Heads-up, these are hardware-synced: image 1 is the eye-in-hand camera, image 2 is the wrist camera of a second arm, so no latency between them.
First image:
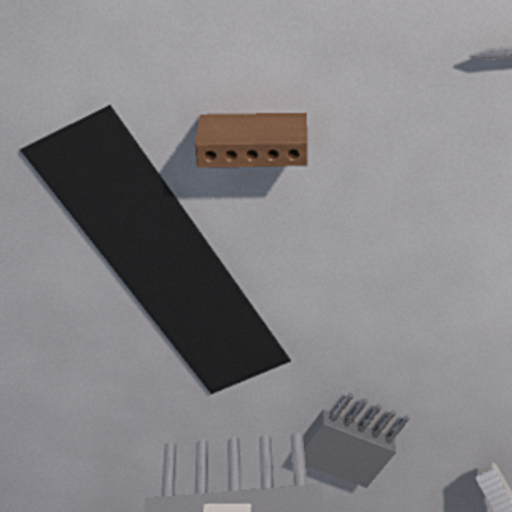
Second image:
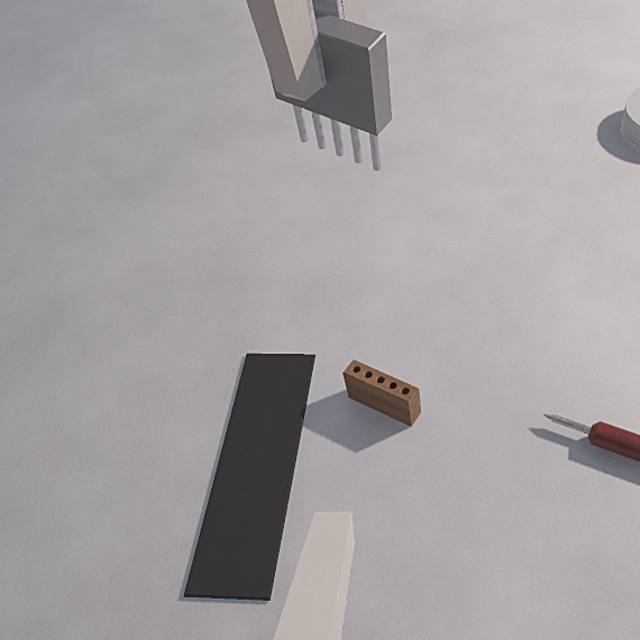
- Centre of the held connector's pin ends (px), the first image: (233, 441)
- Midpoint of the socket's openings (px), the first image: (251, 155)
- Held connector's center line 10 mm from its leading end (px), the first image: (234, 494)
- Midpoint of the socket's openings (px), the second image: (380, 379)
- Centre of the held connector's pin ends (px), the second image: (340, 153)
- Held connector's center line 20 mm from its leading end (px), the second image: (327, 72)
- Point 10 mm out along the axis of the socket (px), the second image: (377, 362)
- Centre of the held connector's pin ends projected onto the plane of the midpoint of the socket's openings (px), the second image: (379, 383)
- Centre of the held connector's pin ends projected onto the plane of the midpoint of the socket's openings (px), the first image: (254, 160)
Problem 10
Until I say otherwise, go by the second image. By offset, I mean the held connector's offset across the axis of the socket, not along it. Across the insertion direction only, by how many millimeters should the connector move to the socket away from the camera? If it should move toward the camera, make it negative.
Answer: +1 mm
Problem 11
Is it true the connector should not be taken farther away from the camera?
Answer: No
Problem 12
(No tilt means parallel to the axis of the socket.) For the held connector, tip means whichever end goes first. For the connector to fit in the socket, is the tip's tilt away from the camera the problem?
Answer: Yes
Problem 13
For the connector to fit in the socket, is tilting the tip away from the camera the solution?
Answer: No
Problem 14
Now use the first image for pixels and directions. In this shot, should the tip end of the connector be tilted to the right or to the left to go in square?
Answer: It should be tilted to the right.
